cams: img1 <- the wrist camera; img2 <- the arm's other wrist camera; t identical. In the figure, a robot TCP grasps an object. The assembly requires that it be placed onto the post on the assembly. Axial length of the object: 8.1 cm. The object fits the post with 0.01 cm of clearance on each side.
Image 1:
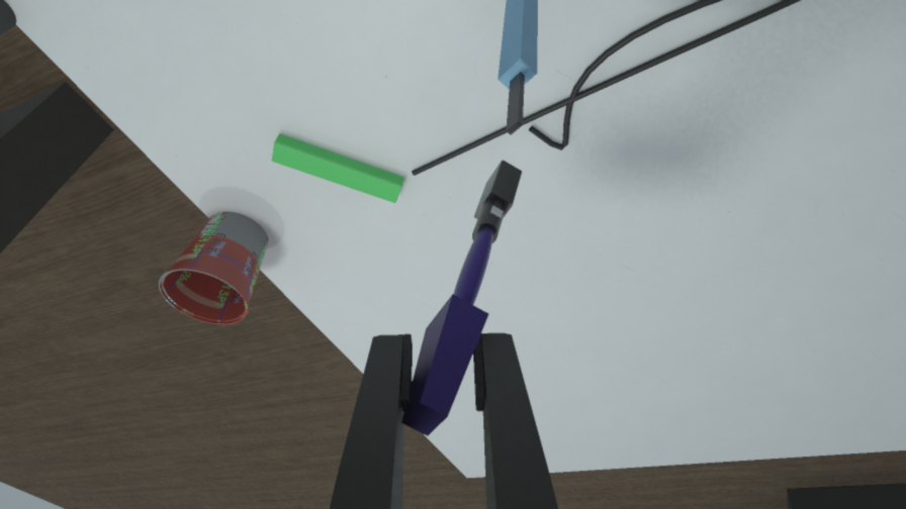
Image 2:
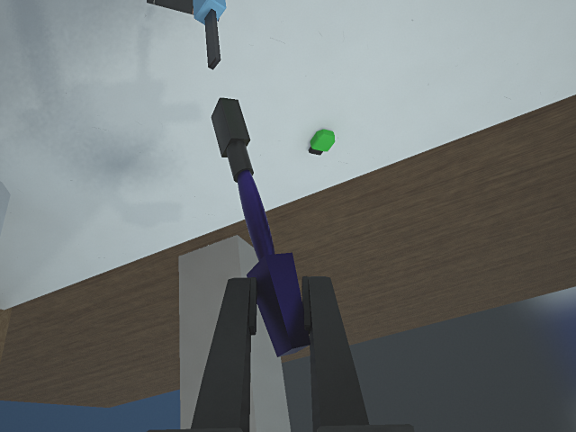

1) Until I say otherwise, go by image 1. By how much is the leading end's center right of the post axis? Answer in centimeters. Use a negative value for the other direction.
-0.20
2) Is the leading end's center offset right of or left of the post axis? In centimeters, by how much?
left, 0.20 cm
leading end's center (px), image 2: [224, 108]
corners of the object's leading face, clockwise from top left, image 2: [219, 96], [238, 99], [228, 119], [210, 117]
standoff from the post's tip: 2.34 cm
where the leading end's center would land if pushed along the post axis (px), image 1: [507, 129]
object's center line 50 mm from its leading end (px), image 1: [464, 297]
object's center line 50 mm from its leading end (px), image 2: [262, 241]
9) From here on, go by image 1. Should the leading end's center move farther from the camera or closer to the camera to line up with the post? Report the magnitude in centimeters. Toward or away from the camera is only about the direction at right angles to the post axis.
closer, 0.03 cm
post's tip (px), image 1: [514, 129]
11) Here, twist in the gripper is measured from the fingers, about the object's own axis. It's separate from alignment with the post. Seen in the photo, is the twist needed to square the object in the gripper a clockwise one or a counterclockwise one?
It's a counterclockwise twist.
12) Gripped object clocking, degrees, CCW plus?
-26.7°
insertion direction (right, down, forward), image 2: [-0.15, -0.84, 0.52]
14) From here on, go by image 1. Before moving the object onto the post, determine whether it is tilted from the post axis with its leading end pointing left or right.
right
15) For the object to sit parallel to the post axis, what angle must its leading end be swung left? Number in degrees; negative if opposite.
+7.6
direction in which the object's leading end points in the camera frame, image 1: [0.24, -0.63, 0.74]
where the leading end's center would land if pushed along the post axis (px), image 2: [219, 63]
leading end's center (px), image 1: [504, 177]
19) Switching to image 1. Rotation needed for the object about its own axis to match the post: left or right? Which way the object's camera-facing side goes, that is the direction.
right
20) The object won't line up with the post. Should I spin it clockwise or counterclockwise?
Spin it 15.5° clockwise.
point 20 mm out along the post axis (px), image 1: [511, 169]
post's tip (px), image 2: [214, 64]
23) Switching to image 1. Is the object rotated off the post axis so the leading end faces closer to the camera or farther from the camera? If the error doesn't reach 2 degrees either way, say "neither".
farther
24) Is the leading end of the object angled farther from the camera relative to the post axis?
yes
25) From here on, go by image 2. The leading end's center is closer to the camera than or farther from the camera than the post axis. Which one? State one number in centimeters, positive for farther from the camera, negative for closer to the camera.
-0.04
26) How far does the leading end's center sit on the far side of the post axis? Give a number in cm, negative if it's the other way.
-0.04
